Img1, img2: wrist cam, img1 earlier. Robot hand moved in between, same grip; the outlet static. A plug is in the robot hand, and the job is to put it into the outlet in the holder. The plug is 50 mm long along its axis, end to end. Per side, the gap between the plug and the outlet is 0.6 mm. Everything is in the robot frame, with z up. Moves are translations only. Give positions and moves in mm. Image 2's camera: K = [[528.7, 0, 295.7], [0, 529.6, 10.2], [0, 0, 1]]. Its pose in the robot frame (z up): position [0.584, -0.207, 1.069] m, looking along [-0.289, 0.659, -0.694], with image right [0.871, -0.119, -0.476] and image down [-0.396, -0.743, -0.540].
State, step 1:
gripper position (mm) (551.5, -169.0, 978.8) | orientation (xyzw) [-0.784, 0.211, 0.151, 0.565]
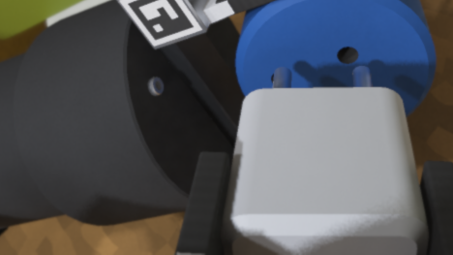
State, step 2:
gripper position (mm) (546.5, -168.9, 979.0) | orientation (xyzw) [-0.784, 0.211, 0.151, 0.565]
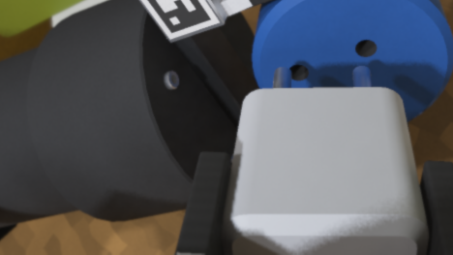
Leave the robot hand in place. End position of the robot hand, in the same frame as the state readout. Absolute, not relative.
(546.5, -168.9, 979.0)
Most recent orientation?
[-0.784, 0.211, 0.151, 0.565]
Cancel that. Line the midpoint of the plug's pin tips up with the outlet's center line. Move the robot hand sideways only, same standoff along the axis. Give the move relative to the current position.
(1.1, -1.0, -3.0)
